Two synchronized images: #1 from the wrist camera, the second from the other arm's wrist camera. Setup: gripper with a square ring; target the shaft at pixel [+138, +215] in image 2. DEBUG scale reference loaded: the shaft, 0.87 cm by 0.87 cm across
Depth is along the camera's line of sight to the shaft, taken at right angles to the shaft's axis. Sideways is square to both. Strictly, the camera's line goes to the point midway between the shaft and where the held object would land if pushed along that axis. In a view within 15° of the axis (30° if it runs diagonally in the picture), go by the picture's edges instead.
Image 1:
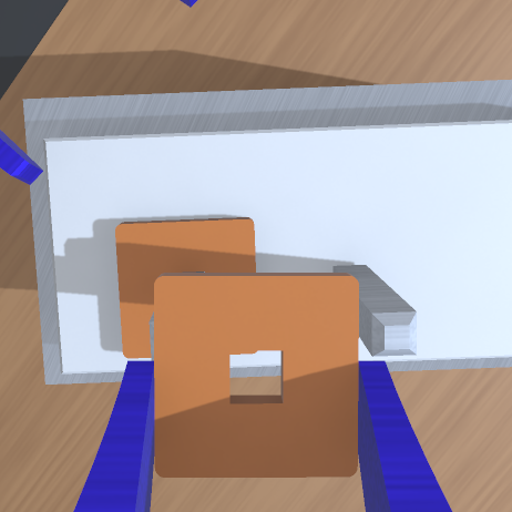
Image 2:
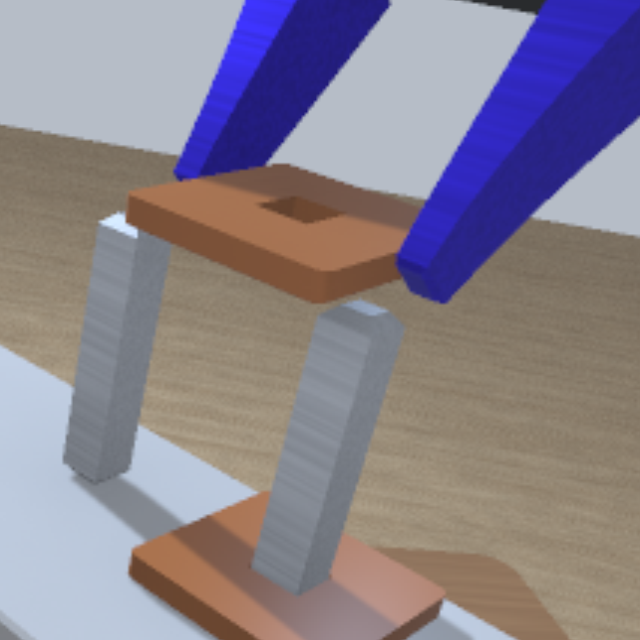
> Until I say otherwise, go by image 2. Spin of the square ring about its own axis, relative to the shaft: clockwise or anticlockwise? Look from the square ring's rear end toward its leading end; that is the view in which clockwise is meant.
clockwise

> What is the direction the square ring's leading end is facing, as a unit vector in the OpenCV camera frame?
[-0.08, 0.86, 0.51]

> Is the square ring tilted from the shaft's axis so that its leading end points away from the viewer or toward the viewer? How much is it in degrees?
3 deg away

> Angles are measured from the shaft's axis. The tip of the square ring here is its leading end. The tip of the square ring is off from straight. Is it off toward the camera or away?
away

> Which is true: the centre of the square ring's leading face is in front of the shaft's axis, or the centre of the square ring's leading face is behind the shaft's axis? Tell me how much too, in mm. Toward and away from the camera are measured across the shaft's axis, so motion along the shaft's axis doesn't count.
13 mm in front

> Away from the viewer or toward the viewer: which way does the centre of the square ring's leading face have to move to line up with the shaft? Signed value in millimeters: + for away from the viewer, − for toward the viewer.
+13

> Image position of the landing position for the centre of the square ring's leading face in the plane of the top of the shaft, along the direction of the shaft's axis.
(288, 267)

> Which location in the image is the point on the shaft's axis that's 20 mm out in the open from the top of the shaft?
(160, 86)

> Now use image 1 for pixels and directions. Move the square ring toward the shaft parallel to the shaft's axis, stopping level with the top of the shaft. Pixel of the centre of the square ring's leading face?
(254, 361)

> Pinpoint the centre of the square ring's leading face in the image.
(255, 369)

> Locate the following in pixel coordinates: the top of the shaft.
(397, 337)

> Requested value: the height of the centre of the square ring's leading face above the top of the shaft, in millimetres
4

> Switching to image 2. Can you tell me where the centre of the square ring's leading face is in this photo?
(295, 239)

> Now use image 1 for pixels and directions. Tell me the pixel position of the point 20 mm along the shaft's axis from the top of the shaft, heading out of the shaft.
(431, 378)

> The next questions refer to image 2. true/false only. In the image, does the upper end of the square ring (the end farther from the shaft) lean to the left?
true

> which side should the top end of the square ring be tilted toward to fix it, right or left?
right
